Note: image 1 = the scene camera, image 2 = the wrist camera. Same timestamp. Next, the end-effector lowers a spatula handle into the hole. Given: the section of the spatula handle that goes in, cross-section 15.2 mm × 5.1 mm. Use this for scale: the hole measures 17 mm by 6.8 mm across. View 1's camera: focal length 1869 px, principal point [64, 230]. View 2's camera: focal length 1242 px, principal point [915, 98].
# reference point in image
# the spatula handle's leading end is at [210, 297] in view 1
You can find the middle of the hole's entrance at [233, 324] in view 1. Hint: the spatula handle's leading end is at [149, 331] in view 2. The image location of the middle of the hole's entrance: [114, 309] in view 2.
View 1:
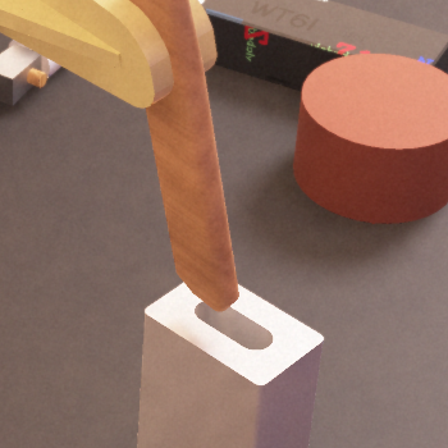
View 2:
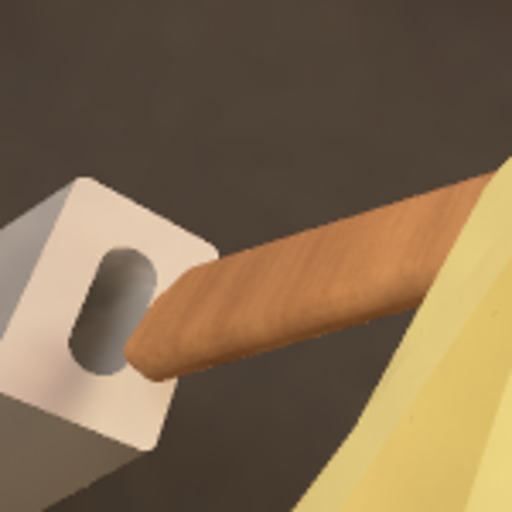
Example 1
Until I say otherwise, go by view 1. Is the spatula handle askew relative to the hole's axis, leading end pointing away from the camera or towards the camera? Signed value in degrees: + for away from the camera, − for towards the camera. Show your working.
If it were straight, the spatula handle would be seen about 50° from end-on
It's seen about 45° from end-on
Its tail end leans 50 - 45 = 5° towards the camera, so its leading end points away from the camera
Answer: 5

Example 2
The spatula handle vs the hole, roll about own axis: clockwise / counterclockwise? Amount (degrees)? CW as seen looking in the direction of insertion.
9° clockwise

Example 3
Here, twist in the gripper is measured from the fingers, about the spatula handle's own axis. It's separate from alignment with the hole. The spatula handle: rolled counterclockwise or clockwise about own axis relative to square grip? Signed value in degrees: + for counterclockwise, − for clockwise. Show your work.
Across its leading end, its midline runs from [203, 301] to [216, 293]
Square in the fingers, that would run from [203, 301] to [216, 293]
So it's rolled about 0°
Answer: 0

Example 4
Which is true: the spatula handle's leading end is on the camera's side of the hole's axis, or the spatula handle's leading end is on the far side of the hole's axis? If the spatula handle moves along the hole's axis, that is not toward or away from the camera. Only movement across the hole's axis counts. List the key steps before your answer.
View 1: leading end at [210, 297], hole at [233, 324]
View 2: leading end at [149, 331], hole at [114, 309]
Let g be the gap along the axis, d the offset away from view 1's camera, and s the offset to the right in view 1
s ≈ -4.8 mm
In view 1 it looks 4.5 mm out along the axis: 0.75 g + 0.66 d + 0.01 s = 4.5
In view 2 it looks 1.3 mm out along the axis: 0.66 g - 0.7 d + 0.28 s = 1.3
Solving: g = 5.1 mm, d = 1.1 mm
Answer: Far side

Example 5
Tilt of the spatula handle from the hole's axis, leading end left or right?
Right

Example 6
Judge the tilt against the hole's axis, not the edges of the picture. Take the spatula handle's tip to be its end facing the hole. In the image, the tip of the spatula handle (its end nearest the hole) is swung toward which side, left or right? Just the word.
right
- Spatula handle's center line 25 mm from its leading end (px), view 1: [192, 197]
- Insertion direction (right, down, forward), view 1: [-0.02, 0.78, 0.62]
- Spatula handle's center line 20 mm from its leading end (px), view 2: [298, 285]
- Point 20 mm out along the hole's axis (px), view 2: [237, 234]
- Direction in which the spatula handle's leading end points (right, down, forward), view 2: [-0.93, 0.28, 0.22]
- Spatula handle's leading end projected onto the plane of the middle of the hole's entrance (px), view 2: [119, 349]
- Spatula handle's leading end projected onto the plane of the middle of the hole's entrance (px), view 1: [208, 318]

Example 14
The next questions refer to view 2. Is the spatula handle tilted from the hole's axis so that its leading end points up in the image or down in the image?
Up
